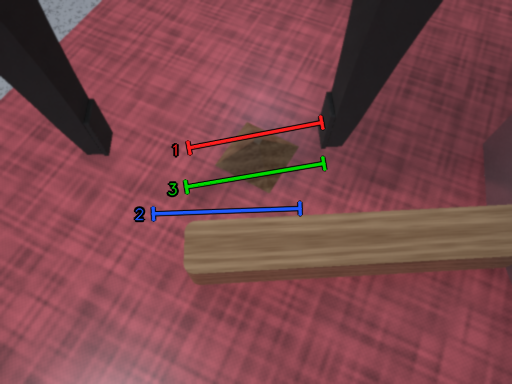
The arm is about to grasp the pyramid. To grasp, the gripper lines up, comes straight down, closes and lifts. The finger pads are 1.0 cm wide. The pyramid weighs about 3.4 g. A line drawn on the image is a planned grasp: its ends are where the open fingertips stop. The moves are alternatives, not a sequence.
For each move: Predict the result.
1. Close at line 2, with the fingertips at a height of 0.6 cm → The fingers miss it, and close on air.
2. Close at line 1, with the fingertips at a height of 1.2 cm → It slips out of the fingers as they lift.
